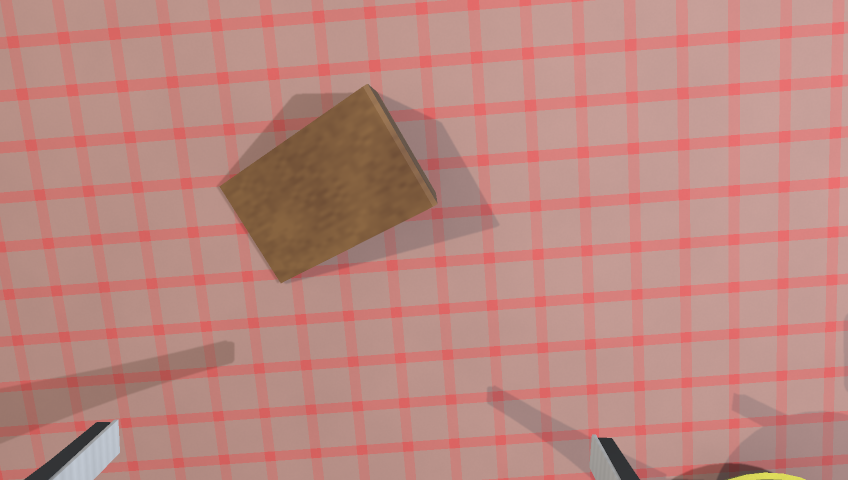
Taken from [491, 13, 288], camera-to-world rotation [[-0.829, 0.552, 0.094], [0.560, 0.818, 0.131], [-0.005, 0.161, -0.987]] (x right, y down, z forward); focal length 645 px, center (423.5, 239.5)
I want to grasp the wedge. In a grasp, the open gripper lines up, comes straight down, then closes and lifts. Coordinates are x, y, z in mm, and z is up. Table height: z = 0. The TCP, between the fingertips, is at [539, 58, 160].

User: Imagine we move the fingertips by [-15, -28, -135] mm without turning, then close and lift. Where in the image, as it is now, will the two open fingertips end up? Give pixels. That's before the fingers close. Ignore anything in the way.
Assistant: [260, 211] and [503, 219]

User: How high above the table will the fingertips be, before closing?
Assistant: 25 mm

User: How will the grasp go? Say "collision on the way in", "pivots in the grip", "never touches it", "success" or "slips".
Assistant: slips
